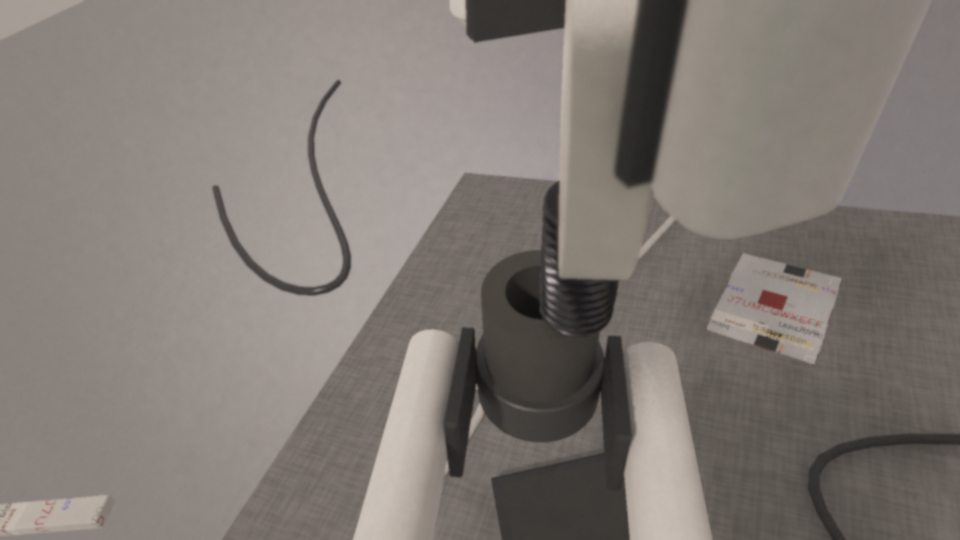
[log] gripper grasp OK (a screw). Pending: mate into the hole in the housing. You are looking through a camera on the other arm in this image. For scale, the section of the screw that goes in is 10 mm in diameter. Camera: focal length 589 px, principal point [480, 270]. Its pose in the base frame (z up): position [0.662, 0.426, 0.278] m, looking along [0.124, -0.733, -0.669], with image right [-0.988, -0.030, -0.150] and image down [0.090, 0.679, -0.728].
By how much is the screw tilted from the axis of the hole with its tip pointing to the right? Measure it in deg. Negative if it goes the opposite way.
0
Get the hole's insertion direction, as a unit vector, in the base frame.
[0.11, -0.03, -0.99]
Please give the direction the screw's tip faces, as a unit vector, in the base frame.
[0.09, -0.09, -0.99]
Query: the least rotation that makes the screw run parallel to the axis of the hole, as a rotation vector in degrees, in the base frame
[4, -1, 0]
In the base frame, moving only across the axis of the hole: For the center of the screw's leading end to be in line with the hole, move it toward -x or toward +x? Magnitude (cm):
+x, 0.43 cm
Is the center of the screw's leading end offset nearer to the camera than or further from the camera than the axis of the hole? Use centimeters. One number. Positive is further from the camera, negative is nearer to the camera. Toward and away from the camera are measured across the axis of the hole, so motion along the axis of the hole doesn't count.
-0.35
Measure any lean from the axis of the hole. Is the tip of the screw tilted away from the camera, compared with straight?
Yes
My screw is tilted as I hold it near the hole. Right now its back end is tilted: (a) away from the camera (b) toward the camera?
b
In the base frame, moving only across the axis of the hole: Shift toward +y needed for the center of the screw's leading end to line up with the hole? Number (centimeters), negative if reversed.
-0.41
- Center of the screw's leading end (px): [576, 309]
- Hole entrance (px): [542, 291]
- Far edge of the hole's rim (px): [545, 265]
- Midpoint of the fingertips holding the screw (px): [589, 86]
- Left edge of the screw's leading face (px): [540, 306]
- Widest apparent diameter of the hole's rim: 75 px
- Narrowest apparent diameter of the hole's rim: 54 px
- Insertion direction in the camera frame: [0.04, 0.71, 0.70]
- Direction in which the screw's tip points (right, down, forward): [0.06, 0.67, 0.74]
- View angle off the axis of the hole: 43°
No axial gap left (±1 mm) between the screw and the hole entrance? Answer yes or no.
Yes
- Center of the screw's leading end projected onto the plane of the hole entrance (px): [575, 313]
